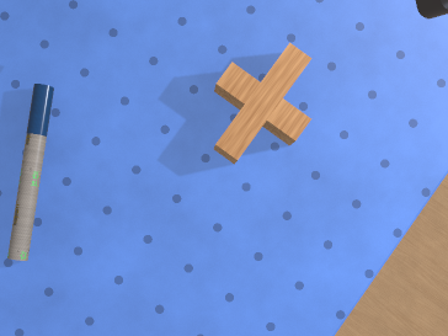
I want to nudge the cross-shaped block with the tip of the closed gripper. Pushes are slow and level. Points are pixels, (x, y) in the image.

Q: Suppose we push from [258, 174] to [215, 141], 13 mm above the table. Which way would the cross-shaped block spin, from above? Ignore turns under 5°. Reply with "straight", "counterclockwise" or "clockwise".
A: clockwise
